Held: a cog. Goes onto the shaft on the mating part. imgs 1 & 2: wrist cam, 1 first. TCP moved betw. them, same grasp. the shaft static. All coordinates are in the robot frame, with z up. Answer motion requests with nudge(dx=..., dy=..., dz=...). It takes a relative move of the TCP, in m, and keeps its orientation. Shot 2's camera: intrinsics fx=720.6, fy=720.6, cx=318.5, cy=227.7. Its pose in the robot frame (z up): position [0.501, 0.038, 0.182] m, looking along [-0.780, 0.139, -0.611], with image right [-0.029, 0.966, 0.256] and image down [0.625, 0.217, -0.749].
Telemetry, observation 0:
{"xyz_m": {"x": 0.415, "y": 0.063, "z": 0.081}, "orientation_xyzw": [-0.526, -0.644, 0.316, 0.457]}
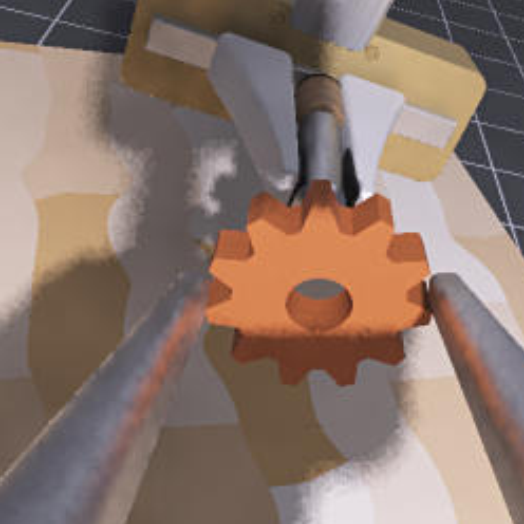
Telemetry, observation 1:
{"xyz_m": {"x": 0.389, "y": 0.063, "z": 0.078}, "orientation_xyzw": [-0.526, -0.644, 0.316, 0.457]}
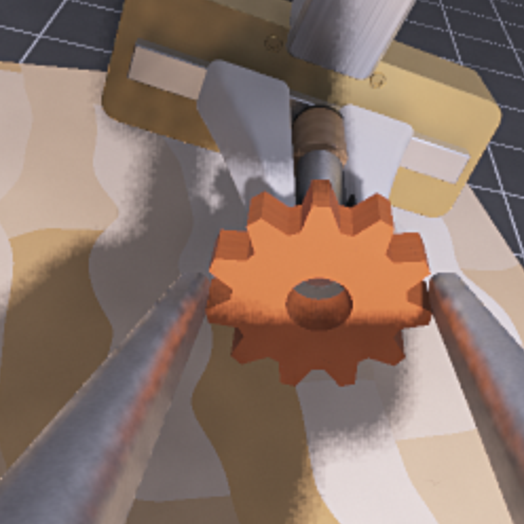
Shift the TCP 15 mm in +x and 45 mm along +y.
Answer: nudge(dx=0.015, dy=0.045, dz=0.000)
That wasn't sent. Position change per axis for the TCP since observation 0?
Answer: {"x": -0.026, "y": 0.000, "z": -0.003}
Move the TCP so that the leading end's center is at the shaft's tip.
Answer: nudge(dx=-0.002, dy=0.000, dz=0.000)
